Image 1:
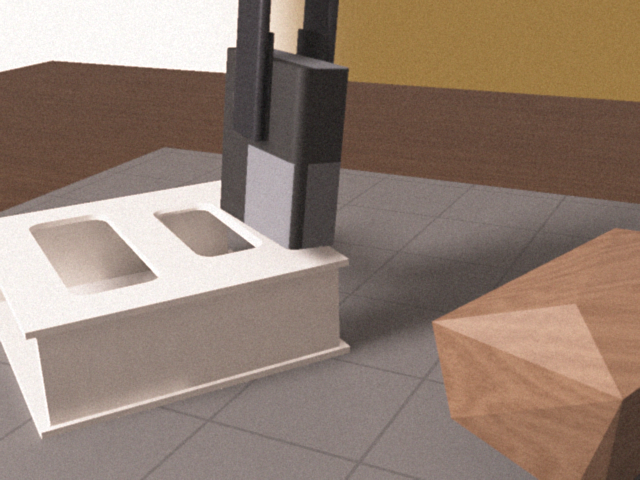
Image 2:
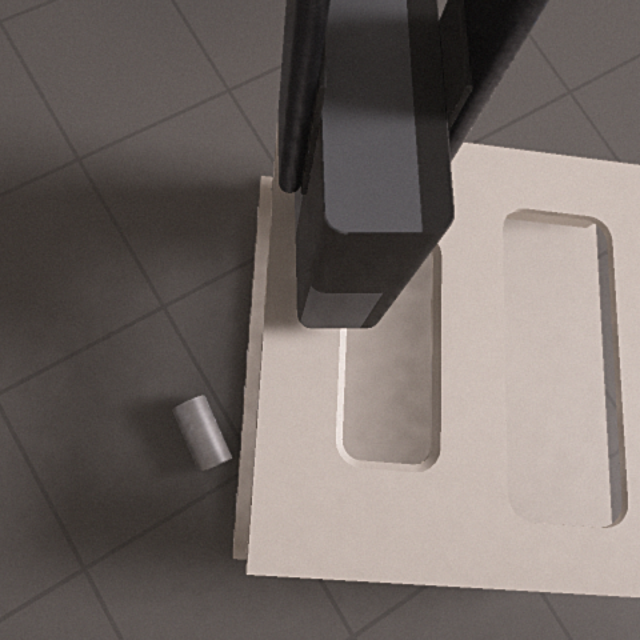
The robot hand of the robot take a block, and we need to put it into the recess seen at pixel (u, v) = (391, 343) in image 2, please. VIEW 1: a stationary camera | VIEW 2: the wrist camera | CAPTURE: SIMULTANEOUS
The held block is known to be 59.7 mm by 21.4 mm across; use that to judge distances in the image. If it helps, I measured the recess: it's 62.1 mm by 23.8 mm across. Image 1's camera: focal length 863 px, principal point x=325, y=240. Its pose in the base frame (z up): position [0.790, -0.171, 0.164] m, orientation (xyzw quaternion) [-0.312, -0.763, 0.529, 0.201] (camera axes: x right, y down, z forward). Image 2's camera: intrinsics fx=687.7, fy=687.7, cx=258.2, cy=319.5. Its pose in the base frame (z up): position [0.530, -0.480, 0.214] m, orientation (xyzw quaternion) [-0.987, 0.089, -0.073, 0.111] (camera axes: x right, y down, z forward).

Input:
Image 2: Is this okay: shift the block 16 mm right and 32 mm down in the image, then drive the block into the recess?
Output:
No. Swing the block's rear end 7° right, pivoting on its leading end. Twist it 4° clockwise, as seen from its rear end. Then make that move, and guide it straight in.
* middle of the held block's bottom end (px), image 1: x=274, y=225
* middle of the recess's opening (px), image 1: x=204, y=227
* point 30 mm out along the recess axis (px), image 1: x=199, y=158
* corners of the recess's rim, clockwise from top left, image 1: x=154, y=212, x=204, y=202, x=261, y=244, x=204, y=256
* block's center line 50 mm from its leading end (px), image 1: x=282, y=99
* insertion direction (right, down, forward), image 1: [0.02, 0.93, 0.36]
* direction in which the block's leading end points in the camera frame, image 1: [-0.08, 0.95, 0.31]
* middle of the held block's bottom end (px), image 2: x=335, y=218
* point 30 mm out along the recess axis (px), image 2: x=432, y=316
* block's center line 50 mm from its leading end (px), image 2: x=366, y=119
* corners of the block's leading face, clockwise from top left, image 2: x=293, y=117, x=370, y=117, x=381, y=328, x=297, y=328
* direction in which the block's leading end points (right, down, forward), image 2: [-0.01, 0.24, 0.97]
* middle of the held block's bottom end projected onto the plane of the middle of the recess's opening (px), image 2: x=329, y=228
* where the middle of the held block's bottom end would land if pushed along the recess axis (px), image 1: x=274, y=241

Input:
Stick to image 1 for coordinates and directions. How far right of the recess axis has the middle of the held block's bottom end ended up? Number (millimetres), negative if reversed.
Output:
28
